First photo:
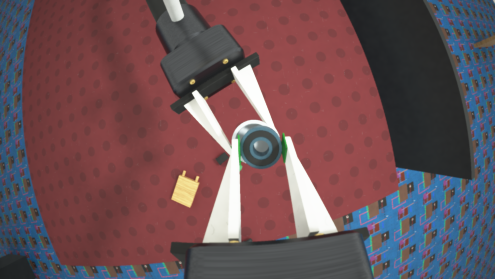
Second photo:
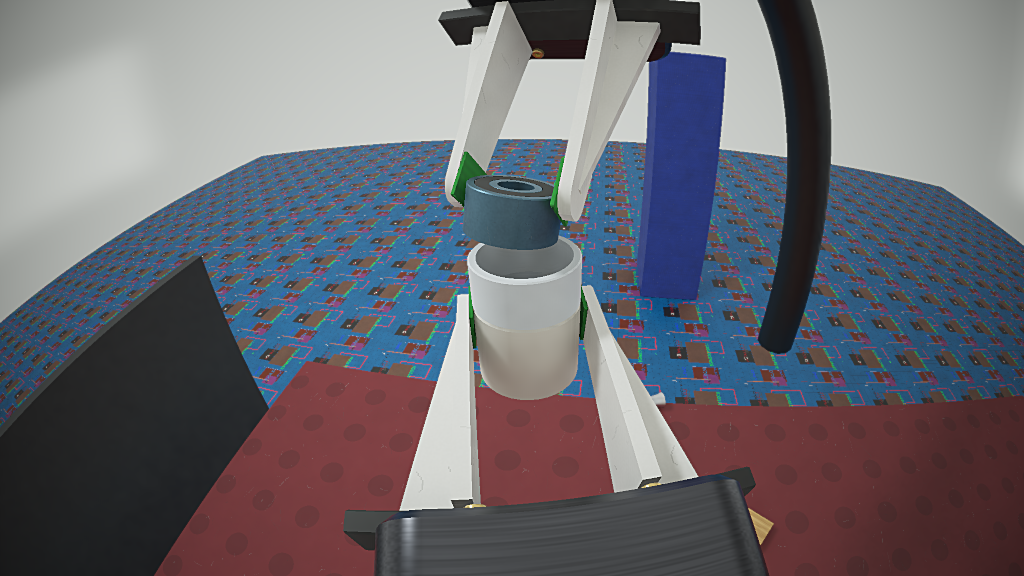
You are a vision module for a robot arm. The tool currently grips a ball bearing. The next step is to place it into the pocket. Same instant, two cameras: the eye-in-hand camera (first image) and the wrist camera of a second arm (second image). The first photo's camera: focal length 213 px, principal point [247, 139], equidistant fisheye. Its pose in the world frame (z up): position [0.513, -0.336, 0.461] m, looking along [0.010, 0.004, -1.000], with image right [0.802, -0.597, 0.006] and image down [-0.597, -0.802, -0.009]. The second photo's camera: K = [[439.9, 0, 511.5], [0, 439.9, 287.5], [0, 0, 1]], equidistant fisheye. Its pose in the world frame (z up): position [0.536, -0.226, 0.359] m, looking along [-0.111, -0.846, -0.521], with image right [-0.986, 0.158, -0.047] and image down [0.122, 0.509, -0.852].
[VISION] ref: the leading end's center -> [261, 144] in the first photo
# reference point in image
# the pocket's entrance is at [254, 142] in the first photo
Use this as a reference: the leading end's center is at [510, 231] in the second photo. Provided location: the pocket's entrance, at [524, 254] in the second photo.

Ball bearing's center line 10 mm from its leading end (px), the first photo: [261, 147]
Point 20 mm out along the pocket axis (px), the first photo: [255, 142]
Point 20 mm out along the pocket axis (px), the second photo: [521, 189]
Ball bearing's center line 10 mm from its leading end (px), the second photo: [514, 199]
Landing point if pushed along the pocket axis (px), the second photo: [511, 248]
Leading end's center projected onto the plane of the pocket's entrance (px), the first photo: [260, 144]
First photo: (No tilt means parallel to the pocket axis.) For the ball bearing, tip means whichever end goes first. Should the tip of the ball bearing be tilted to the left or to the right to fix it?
The tip should be tilted to the left.
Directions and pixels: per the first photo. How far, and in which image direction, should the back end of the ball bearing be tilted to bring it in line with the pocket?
6° to the right
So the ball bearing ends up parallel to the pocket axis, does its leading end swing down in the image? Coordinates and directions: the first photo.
Yes
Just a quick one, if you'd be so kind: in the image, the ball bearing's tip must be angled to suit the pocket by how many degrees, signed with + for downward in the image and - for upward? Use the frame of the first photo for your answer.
+9°
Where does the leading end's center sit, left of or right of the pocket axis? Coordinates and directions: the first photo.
Right
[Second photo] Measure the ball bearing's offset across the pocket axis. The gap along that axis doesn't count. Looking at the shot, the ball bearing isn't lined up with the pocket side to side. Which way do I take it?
Right
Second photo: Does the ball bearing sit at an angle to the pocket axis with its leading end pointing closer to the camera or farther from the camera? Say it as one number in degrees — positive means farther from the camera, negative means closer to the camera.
-5
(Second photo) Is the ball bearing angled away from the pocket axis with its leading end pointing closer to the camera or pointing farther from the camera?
Closer
